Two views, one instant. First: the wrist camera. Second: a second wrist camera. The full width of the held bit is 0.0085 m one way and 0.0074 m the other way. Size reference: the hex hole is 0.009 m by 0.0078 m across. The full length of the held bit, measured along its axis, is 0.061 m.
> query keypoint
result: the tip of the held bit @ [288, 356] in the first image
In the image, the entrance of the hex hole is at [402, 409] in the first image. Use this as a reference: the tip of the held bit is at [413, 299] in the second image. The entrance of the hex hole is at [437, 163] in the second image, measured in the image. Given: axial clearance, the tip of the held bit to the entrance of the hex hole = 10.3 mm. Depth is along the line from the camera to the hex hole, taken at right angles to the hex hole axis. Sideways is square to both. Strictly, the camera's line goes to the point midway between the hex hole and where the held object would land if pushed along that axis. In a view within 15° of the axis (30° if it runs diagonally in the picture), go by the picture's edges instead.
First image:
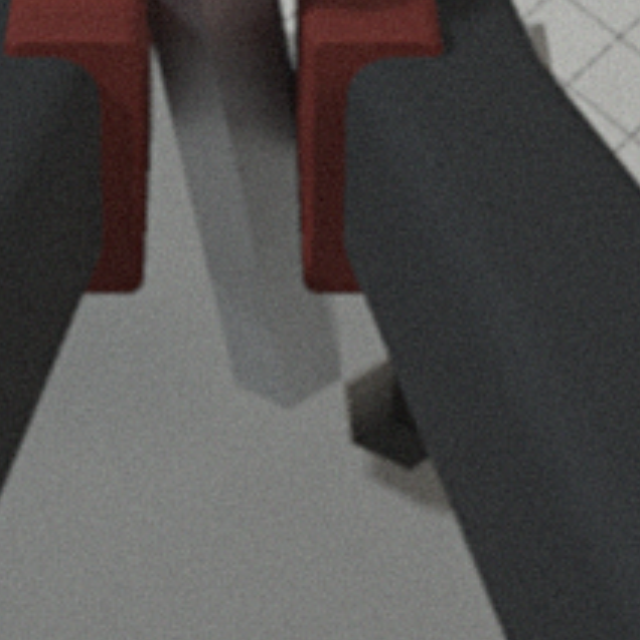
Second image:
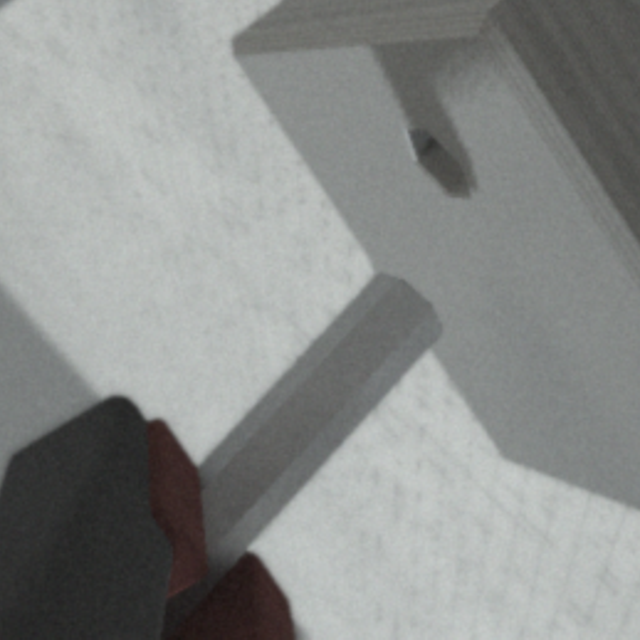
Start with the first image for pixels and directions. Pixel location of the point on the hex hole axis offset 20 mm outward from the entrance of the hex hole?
[418, 264]
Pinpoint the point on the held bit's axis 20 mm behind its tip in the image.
[255, 200]
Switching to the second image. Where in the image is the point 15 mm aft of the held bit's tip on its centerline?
[310, 411]
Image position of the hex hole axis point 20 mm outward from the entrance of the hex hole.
[286, 287]
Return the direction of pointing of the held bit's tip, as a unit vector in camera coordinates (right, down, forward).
[0.70, -0.67, 0.24]
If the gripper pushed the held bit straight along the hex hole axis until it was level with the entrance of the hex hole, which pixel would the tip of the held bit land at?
[488, 235]
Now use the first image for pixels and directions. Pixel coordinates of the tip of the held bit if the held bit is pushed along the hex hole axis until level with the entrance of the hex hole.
[285, 428]
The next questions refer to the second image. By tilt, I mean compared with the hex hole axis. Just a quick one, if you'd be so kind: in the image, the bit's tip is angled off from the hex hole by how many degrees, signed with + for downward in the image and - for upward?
-7°
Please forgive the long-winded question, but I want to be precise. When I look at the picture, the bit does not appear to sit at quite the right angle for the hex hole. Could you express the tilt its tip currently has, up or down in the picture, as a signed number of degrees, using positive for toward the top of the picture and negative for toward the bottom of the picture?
+7°
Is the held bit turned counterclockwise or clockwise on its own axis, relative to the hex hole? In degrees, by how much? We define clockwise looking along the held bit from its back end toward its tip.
3 degrees clockwise
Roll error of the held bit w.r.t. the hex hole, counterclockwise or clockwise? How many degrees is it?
3 degrees clockwise
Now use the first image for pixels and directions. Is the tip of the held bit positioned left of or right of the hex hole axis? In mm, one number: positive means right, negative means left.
-8.4
